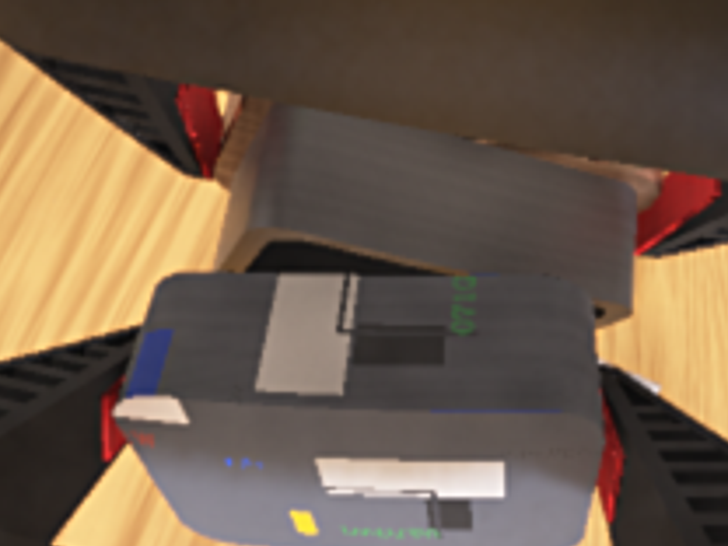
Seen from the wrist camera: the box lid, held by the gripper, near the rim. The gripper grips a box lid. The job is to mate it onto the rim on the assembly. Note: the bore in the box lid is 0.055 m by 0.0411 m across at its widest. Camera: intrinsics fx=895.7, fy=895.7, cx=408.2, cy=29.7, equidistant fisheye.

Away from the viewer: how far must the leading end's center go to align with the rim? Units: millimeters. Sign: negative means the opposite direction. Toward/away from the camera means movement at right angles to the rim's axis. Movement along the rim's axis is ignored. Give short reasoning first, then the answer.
Leading end at x=377, y=371, rim at x=410, y=305
Gap along the axis ≈ 10.2 mm
Pushed straight on, it lands at x=387, y=303
Its miss has a component of 1.3 px away from the viewer
Scale that way ≈ 1.77 px/mm
Offset = 1.3 / 1.77 = 0.7 mm
So: -0.7
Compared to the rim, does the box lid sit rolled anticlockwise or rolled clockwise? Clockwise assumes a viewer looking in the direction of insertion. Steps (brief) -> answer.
Across its leading end, its midline runs from x=181, y=362 to x=585, y=370
Matched to the rim, that would run from x=178, y=309 to x=558, y=417
So it's rolled about 27° anticlockwise
So: anticlockwise
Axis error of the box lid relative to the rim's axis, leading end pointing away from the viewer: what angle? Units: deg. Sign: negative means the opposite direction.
22
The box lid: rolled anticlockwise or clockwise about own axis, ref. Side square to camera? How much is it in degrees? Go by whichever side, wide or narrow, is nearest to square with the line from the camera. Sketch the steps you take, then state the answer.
Across its leading end, its midline runs from x=181, y=362 to x=585, y=370
Square to the camera, that would run from x=175, y=344 to x=580, y=387
So it's rolled about 9° anticlockwise
So: 9° anticlockwise
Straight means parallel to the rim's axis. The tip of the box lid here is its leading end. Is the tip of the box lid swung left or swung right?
It's swung left.
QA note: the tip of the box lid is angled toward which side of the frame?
Left
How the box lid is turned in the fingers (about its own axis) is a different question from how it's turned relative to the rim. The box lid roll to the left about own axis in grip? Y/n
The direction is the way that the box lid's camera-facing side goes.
yes
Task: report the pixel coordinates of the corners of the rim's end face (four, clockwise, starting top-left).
x=252, y=219, x=651, y=309, x=516, y=359, x=203, y=291
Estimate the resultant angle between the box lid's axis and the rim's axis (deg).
22
